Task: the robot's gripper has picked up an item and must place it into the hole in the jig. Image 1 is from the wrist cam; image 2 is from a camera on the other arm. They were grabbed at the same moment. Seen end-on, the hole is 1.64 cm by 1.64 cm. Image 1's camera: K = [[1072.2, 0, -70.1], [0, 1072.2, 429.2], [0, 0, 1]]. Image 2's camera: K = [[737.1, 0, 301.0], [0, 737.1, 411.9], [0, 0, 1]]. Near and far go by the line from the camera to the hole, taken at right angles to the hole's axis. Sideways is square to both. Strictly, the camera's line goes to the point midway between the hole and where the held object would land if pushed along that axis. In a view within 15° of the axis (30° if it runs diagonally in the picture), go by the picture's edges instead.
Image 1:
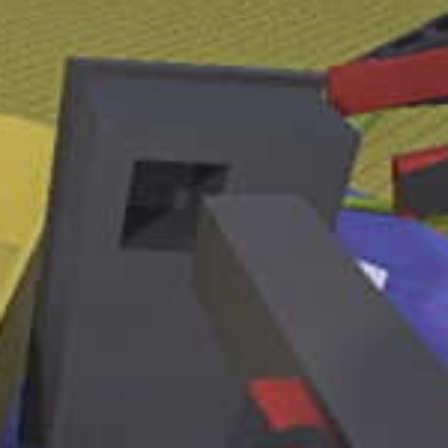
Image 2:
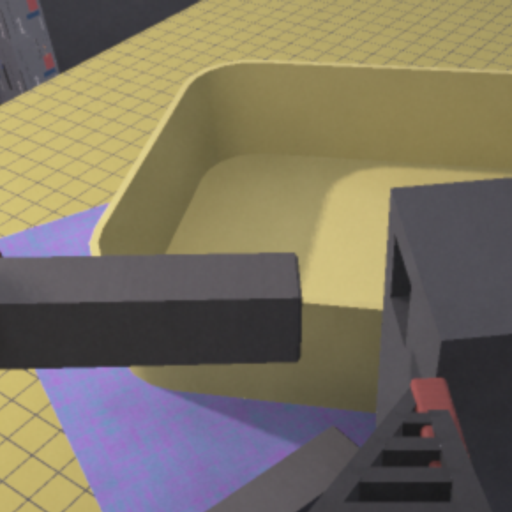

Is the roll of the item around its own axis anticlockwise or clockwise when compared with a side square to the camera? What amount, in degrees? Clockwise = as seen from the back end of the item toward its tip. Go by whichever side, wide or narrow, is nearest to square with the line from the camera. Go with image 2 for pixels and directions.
clockwise, 36.0°

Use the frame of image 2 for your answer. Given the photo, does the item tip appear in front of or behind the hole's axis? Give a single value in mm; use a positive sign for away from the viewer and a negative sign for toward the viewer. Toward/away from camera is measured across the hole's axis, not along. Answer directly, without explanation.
-7

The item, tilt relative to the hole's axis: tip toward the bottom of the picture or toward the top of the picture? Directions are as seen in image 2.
down

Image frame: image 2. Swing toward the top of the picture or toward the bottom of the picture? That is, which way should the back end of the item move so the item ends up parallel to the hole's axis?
down
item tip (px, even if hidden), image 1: [243, 239]
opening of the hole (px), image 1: [172, 207]
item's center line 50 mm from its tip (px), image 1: [341, 394]
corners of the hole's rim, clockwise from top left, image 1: [134, 159], [229, 164], [209, 253], [118, 248]
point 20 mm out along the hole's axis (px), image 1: [198, 257]
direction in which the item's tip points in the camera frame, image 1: [0.02, -0.51, 0.86]
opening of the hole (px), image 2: [400, 292]
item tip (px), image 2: [299, 307]
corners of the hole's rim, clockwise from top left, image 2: [394, 233], [411, 285], [405, 349], [390, 297]
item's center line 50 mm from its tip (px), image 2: [31, 313]
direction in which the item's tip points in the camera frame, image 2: [1.00, -0.03, 0.06]
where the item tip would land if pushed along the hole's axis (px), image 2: [407, 296]
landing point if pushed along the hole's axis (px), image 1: [212, 188]

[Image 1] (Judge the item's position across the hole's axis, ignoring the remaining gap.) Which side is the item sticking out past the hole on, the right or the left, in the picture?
right

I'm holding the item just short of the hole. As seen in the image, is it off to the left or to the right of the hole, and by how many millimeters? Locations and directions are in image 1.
To the right, 7 mm
